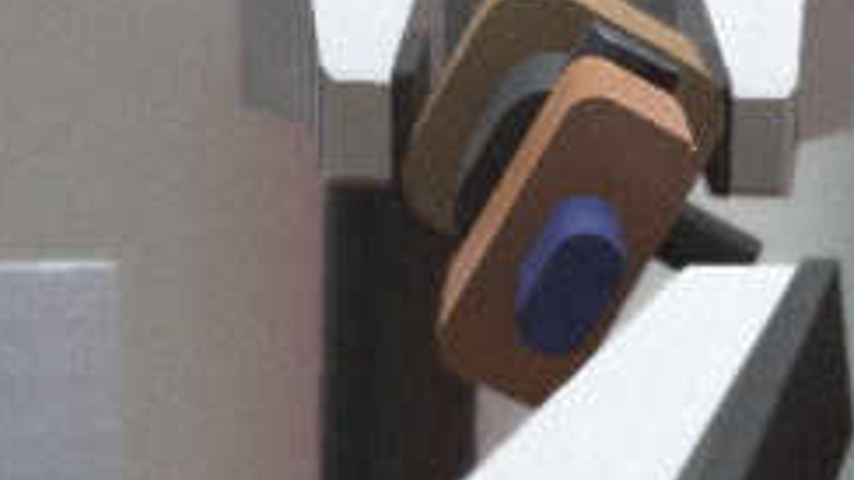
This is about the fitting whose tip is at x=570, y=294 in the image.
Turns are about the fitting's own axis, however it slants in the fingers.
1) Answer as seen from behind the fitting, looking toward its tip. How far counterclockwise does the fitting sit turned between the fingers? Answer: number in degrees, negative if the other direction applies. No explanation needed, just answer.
27.8
